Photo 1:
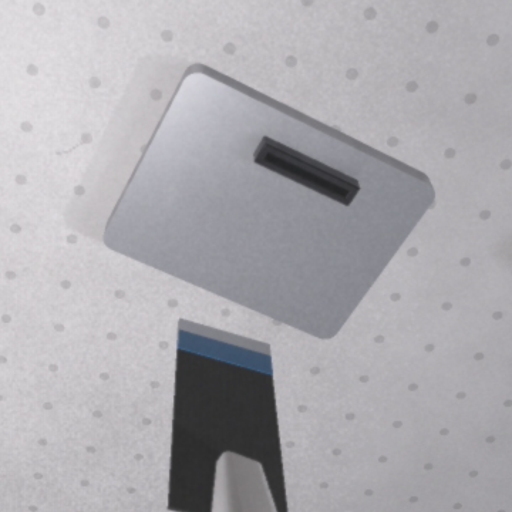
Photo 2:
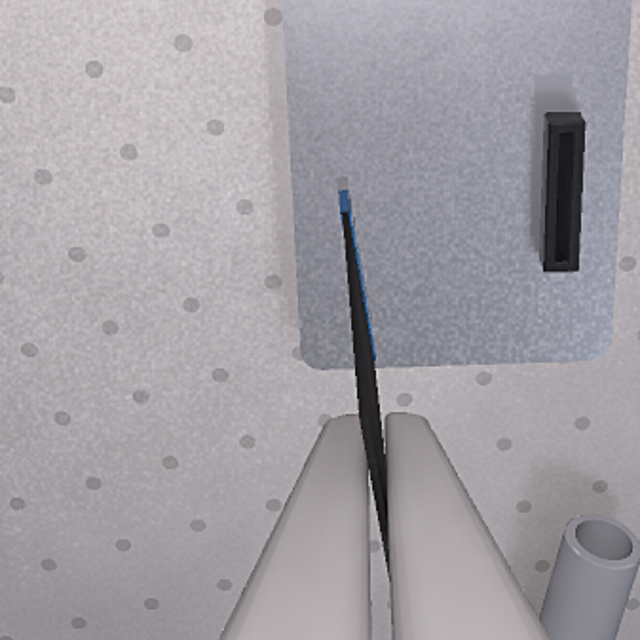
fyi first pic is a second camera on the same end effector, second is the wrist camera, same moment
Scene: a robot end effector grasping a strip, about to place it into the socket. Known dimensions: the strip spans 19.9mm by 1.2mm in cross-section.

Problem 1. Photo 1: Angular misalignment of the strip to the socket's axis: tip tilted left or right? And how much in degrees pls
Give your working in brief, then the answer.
Tip at (224, 333)
30 mm back along its center line: (227, 433)
If it were straight, that would be at (223, 439)
The difference has a component of 4.0 px right
At about 5.72 px/mm, that's 4.0 / 5.72 = 0.7 mm
Its tail end leans asin(0.7 / 30) = 1° that way, so its tip points left
Answer: Left, 1°
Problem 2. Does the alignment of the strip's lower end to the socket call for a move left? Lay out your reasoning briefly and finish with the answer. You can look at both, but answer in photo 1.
Tip at (224, 333), socket at (307, 176)
Gap along the axis ≈ 23.4 mm
Pushed straight in, it lands at (224, 270)
Its miss has a component of 90.6 px left
Scale that way ≈ 4.46 px/mm
Offset = 90.6 / 4.46 = 20.3 mm
Answer: No
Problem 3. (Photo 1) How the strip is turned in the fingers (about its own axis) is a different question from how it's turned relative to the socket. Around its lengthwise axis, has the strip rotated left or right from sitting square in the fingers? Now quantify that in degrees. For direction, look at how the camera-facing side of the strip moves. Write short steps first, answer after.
Across its tip, its midline runs from (178, 319) to (268, 346)
Square in the fingers, that would run from (181, 315) to (266, 350)
So it's rolled about 7° left
Answer: Left, 7°
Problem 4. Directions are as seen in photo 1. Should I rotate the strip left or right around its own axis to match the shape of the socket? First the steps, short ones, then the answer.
Across its tip, its midline runs from (178, 319) to (268, 346)
Matched to the socket, that would run from (181, 315) to (266, 350)
So it's rolled about 7° left
Answer: Right
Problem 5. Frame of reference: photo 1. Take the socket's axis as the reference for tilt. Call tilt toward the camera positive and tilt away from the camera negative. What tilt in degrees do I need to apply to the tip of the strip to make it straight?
+2°
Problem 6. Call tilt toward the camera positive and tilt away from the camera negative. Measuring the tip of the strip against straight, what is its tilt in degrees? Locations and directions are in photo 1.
-2°
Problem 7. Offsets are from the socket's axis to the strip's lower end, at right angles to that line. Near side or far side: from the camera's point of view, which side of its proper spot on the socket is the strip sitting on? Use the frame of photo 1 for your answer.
Far side
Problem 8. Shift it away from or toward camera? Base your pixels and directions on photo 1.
Toward
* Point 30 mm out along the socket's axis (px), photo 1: (321, 249)
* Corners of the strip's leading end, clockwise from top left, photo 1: (179, 317), (269, 344), (267, 348), (177, 322)
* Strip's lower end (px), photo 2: (354, 249)
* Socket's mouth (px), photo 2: (564, 199)
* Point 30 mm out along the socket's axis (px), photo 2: (605, 302)
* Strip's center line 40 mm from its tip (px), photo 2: (374, 444)
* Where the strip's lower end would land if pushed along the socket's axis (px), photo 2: (354, 175)
